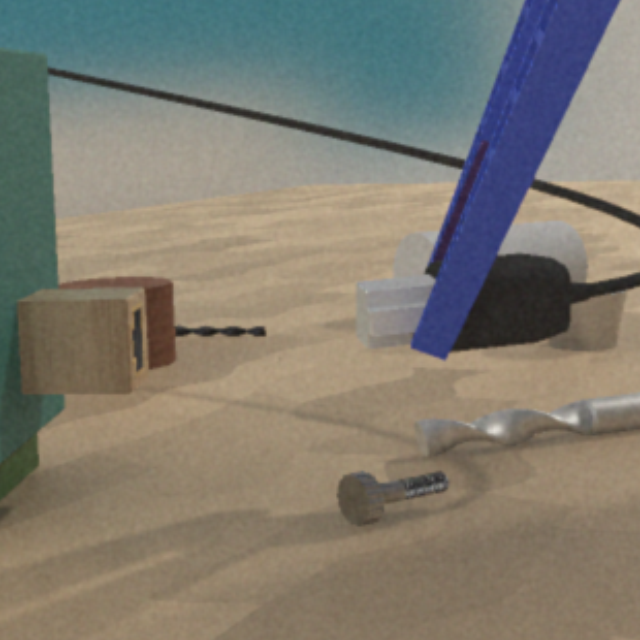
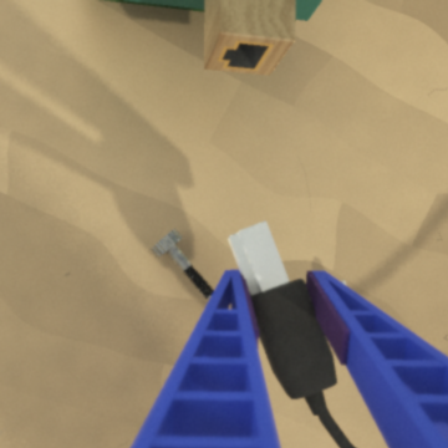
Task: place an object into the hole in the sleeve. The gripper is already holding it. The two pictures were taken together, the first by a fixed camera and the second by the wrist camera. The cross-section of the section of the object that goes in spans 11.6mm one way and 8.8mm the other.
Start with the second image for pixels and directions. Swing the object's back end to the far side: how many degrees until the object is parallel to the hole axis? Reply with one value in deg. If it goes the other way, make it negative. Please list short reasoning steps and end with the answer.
If it were straight, the object would be seen about 80° from end-on
It's seen about 84° from end-on
Its back end leans 84 - 80 = 4° to the far side, so its tip points to the near side
Final answer: -4
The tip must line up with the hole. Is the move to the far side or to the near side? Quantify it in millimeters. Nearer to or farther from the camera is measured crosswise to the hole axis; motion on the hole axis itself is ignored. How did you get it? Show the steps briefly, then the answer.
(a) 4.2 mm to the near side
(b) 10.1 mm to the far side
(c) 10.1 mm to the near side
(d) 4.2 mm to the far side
The second image: tip at [249, 229], hole at [247, 56]
The first image: tip at [361, 315], hole at [138, 339]
Let g be the gap along the axis, d the offset away from the second image's camera, and s the offset to the right in the second image
s ≈ 0.8 mm
In the second image it looks 37.8 mm out along the axis: 0.9 g + 0.44 d = 37.8
In the first image it looks -4.2 mm across the axis (down is positive): 0.91 d - 0.42 s = -4.2
Solving: g = 44.1 mm, d = -4.2 mm
Final answer: d
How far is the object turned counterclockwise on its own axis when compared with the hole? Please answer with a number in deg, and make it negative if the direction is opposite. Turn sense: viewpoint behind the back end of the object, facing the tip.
+11
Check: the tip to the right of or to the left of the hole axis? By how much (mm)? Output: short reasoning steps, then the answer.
Tip at [249, 229], hole at [247, 56]
Gap along the axis ≈ 44.3 mm
Pushed straight in, it lands at [250, 48]
Its miss has a component of 3.2 px right
Scale that way ≈ 4.09 px/mm
Offset = 3.2 / 4.09 = 0.8 mm
Final answer: 0.8 mm right
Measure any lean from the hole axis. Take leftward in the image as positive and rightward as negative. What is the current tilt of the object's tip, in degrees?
21°
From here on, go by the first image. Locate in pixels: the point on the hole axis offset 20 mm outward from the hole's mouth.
[237, 338]
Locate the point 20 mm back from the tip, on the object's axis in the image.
[460, 304]
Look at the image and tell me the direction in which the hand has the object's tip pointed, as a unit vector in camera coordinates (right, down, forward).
[-0.99, 0.10, -0.11]
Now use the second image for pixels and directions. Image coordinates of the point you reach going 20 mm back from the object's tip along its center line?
[280, 308]
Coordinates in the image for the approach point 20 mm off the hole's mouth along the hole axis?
[246, 134]
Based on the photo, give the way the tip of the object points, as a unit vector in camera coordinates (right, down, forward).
[-0.35, -0.93, 0.04]
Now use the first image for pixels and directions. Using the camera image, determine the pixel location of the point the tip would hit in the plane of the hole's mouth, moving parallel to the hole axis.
[137, 318]
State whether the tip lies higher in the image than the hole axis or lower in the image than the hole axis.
higher
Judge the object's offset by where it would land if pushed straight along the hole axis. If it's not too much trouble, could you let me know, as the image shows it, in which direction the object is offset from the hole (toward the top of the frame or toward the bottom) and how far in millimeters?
Toward the top of the frame, 4.2 mm
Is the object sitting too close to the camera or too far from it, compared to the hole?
Too close
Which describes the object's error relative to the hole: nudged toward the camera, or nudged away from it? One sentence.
It's nudged toward the camera.
